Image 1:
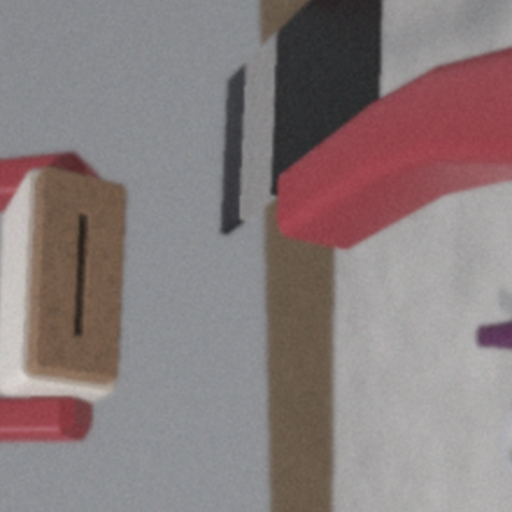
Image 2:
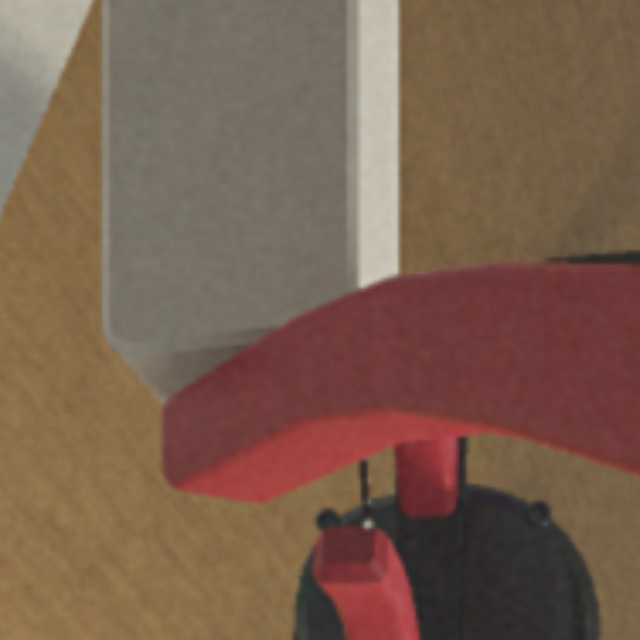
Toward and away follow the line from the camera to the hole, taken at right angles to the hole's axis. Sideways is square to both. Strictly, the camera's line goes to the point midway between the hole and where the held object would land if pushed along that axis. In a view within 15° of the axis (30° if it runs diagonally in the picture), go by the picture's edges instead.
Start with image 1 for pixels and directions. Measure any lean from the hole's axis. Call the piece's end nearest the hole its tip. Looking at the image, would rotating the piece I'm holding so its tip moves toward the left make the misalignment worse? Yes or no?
Yes
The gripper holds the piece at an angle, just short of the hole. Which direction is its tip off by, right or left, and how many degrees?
Left, 8.2 degrees
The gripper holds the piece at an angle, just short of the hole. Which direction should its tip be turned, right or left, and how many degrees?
Right, 8.2 degrees
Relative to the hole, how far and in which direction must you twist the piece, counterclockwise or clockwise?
Twist it 3.7° counterclockwise.
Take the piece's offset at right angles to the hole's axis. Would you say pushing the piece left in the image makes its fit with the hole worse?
No
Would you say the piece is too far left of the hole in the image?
No
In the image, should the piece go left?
Yes
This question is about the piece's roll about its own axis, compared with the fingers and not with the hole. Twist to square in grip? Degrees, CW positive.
-6.1°
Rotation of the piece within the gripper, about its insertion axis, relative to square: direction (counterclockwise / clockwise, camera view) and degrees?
clockwise, 6.1°
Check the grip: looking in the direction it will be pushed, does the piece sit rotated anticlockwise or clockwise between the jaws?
It sits rotated clockwise between the jaws.
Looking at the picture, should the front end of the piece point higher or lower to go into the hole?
higher
